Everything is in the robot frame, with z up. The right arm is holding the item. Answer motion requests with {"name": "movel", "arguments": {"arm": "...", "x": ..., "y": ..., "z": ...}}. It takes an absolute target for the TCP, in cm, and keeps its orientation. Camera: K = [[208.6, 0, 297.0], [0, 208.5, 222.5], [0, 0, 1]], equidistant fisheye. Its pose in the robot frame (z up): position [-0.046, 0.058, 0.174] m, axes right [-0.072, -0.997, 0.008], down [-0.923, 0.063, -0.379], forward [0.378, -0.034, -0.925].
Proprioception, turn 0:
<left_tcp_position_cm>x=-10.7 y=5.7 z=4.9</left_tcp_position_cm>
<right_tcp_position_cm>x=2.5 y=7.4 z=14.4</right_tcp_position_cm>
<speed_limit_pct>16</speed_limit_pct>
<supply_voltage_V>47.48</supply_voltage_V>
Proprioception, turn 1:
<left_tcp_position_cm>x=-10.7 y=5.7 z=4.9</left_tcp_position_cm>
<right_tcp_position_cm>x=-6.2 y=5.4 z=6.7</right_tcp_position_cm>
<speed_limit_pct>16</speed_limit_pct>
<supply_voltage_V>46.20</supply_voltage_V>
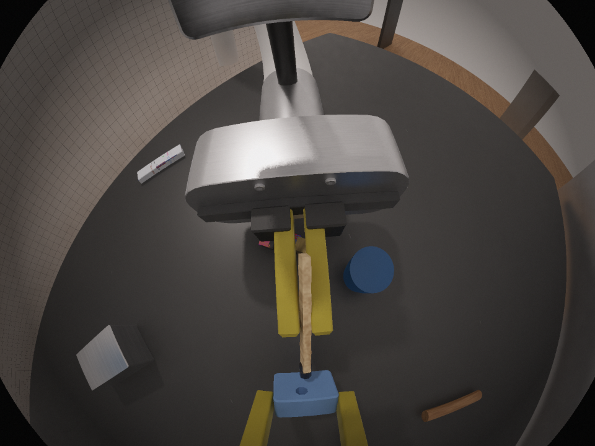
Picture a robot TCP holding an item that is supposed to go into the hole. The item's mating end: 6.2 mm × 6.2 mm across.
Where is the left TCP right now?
x=-10.7 y=5.7 z=4.9
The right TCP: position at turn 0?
x=2.5 y=7.4 z=14.4
